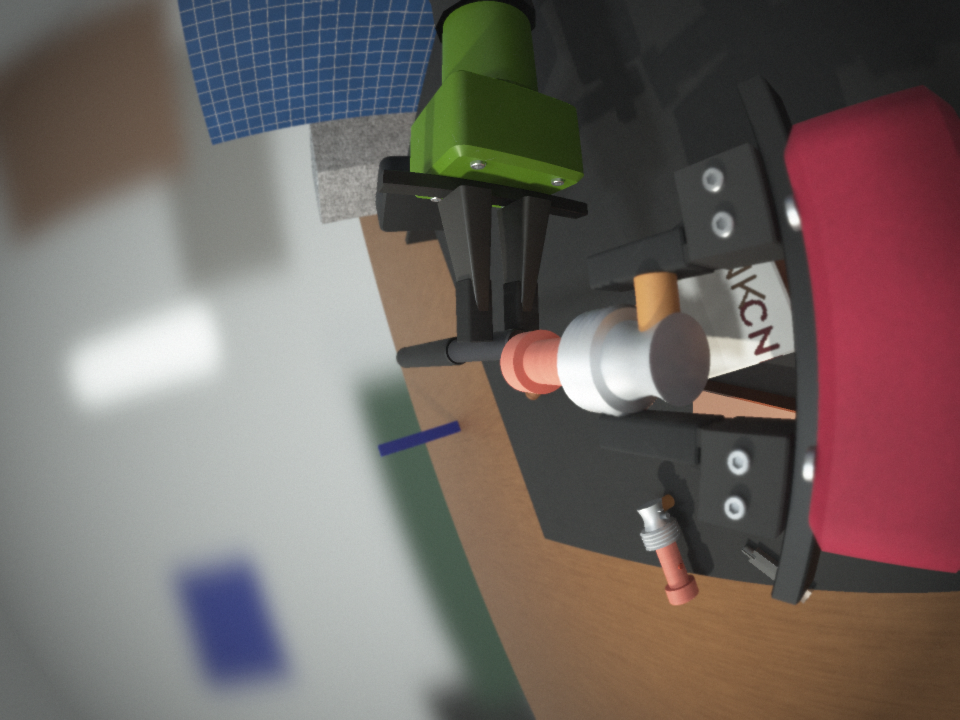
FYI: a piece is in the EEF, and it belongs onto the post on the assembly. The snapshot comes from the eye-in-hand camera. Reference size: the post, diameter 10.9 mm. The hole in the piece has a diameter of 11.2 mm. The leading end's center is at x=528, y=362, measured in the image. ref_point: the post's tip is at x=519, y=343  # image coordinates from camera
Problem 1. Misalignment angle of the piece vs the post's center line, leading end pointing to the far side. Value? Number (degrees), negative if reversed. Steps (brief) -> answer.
Leading end at x=528, y=362
50 mm back along its center line: x=618, y=360
If it were straight, that would be at x=644, y=356
The difference has a component of 23.5 px to the near side
At about 2.7 px/mm, that's 23.5 / 2.7 = 8.7 mm
Its tail end leans asin(8.7 / 50) = 10° that way, so its leading end points to the far side
Answer: 10
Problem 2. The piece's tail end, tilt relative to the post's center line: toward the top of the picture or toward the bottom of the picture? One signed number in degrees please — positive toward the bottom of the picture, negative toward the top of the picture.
0
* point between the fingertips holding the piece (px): x=612, y=351
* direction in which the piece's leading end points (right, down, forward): [-0.30, 0.01, 0.95]
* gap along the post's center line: 4.6 mm
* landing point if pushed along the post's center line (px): x=520, y=362
